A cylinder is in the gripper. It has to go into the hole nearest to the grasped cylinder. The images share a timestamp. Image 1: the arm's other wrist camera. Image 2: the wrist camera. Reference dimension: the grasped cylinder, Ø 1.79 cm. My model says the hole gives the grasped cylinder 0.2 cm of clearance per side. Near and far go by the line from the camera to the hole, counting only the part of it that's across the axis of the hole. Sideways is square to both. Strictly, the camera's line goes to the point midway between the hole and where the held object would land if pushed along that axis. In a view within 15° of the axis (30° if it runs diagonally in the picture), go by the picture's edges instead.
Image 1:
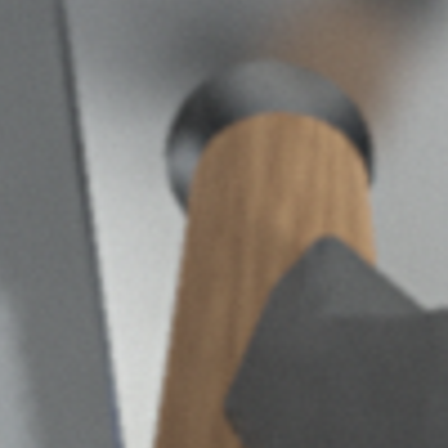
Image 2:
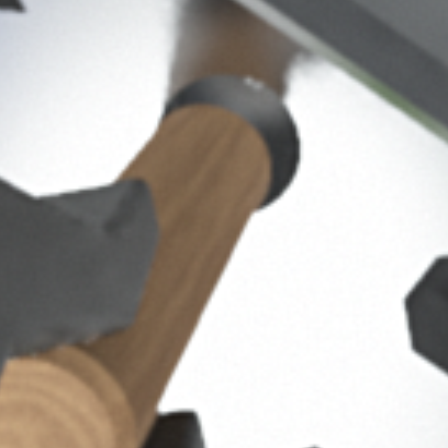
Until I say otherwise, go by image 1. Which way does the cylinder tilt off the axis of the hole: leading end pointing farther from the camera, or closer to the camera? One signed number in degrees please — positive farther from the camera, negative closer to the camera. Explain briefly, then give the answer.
If it were straight, the cylinder would be seen about 21° from end-on
It's seen about 23° from end-on
Its rear end leans 23 - 21 = 2° farther from the camera, so its leading end points closer to the camera
Final answer: -2
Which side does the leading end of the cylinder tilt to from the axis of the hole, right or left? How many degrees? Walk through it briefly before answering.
Leading end at (280, 189)
10 mm back along its center line: (279, 230)
If it were straight, that would be at (271, 225)
The difference has a component of 8.5 px right
At about 10.48 px/mm, that's 8.5 / 10.48 = 0.8 mm
Its rear end leans asin(0.8 / 10) = 5° that way, so its leading end points left
Final answer: 5 degrees left
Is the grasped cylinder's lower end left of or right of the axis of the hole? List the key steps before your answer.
Leading end at (280, 189), hole at (270, 161)
Gap along the axis ≈ 5.2 mm
Pushed straight in, it lands at (284, 172)
Its miss has a component of 16.3 px right
Scale that way ≈ 9.63 px/mm
Offset = 16.3 / 9.63 = 1.7 mm
Final answer: Right
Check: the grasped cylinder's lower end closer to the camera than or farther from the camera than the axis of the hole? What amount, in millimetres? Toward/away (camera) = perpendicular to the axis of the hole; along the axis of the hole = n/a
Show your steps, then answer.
Image 1: leading end at (280, 189), hole at (270, 161)
Image 2: leading end at (209, 162), hole at (227, 147)
Let g be the gap along the axis, d the offset away from image 1's camera, and s the offset to the right in image 1
s ≈ 1.7 mm
In image 1 it looks 2.5 mm out along the axis: 0.34 g + 0.94 d - 0.01 s = 2.5
In image 2 it looks 2.8 mm out along the axis: 0.35 g - 0.49 d + 0.8 s = 2.8
Solving: g = 5.2 mm, d = 0.8 mm
Final answer: 0.8 mm farther
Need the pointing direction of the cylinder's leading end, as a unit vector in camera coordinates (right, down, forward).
[-0.14, -0.34, 0.93]
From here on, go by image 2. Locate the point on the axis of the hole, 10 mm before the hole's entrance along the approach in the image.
(217, 171)
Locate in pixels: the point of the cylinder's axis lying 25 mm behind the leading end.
(161, 235)
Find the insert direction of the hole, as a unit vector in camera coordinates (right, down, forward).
[0.08, -0.26, 0.96]
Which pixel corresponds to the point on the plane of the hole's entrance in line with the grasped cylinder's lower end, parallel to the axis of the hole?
(214, 150)
